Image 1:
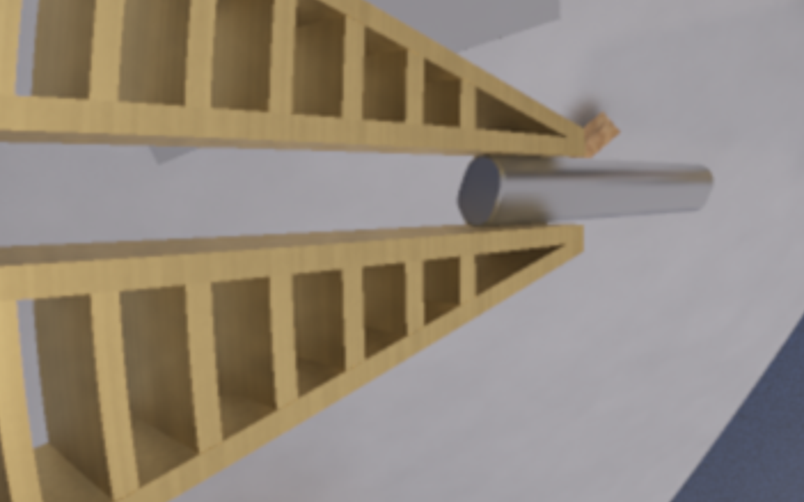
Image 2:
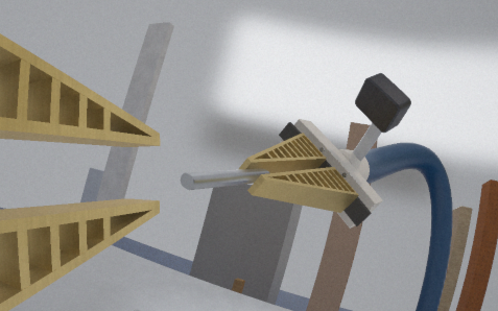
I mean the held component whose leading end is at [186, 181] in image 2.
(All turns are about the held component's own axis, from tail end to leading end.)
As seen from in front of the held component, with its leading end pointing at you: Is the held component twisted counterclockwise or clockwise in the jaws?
Counterclockwise

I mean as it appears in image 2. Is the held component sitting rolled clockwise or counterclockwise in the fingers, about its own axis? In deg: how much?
Counterclockwise, 25.1 degrees
